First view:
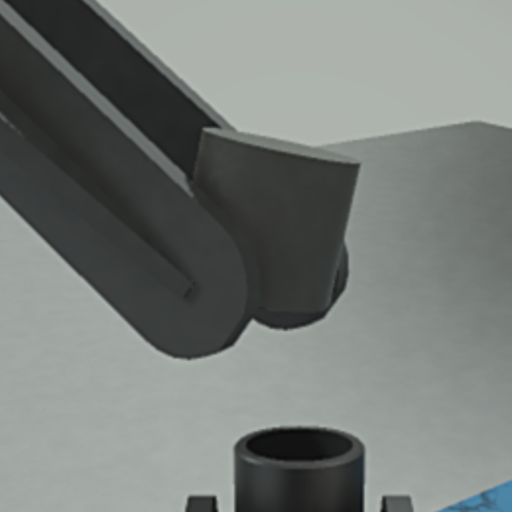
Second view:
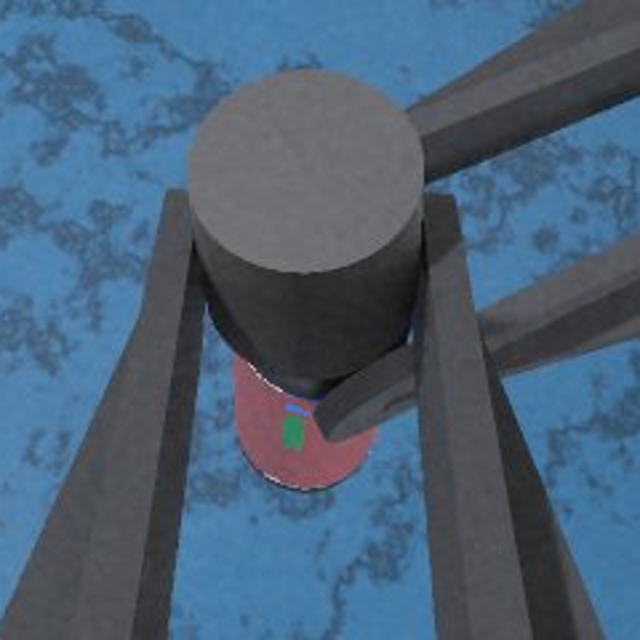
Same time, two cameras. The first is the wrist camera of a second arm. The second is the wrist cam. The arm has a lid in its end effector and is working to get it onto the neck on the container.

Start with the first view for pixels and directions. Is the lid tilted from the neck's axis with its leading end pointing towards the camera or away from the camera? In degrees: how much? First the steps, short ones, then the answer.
If it were straight, the lid would be seen about 80° from end-on
It's seen about 78° from end-on
Its back end leans 80 - 78 = 2° towards the camera, so its leading end points away from the camera
Final answer: away, 2°

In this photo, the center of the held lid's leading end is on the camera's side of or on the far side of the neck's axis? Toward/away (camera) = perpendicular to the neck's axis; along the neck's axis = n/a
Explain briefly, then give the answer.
The first view: leading end at (251, 290), neck at (299, 444)
The second view: leading end at (311, 278), neck at (330, 256)
Let g be the gap along the axis, d the offset away from the first view's camera, and s the offset to the right in the first view
s ≈ -6.5 mm
In the first view it looks 21.3 mm out along the axis: 0.95 g + 0.31 d + 0.01 s = 21.3
In the second view it looks -1.6 mm across the axis (right is positive): -0.79 d - 0.61 s = -1.6
Solving: g = 20.2 mm, d = 7.0 mm
Final answer: far side

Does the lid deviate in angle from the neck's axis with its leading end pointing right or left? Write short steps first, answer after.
Leading end at (251, 290)
20 mm back along its center line: (281, 150)
If it were straight, that would be at (251, 147)
The difference has a component of 30.2 px right
At about 7.26 px/mm, that's 30.2 / 7.26 = 4.2 mm
Its back end leans asin(4.2 / 20) = 12° that way, so its leading end points left
Final answer: left

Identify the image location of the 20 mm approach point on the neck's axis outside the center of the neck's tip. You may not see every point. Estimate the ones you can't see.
(299, 300)

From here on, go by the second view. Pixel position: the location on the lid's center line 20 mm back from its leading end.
(305, 170)

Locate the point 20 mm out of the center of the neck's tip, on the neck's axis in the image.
(339, 195)

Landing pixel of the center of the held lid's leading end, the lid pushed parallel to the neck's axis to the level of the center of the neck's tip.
(304, 333)

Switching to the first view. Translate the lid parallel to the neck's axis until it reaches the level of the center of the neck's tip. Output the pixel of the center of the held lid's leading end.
(252, 429)
